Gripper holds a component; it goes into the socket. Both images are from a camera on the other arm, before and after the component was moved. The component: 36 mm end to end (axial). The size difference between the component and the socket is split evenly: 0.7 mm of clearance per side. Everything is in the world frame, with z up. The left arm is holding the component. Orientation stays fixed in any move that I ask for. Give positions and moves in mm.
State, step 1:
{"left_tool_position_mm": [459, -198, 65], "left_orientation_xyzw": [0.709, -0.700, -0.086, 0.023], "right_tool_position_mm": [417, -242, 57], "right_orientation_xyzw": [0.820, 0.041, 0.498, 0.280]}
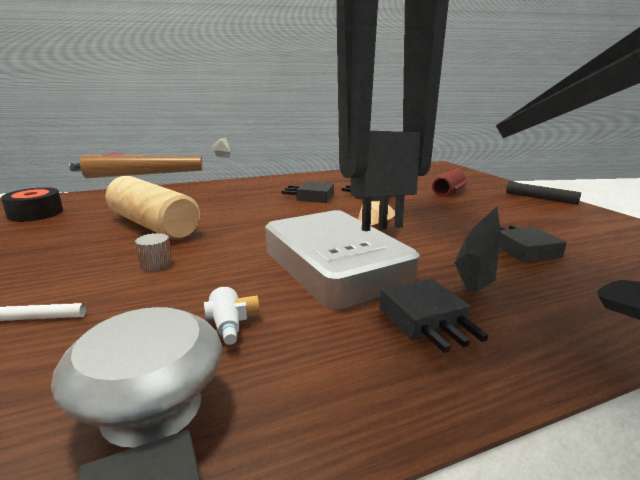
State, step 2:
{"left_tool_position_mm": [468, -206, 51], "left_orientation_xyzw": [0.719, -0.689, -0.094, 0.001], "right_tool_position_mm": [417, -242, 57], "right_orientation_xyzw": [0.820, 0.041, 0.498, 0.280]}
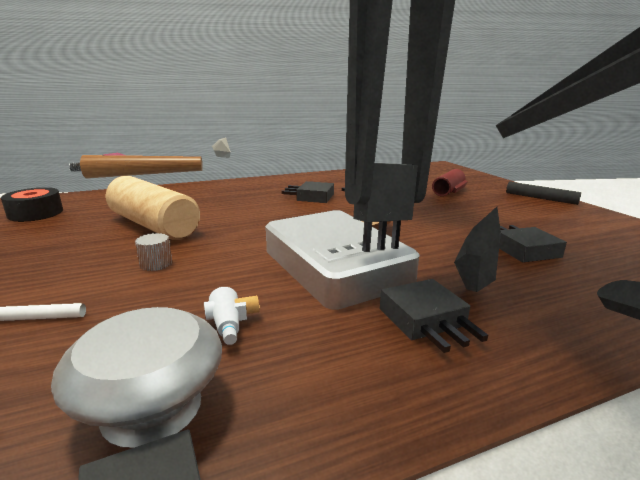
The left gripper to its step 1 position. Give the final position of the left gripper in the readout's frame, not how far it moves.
[459, -198, 65]
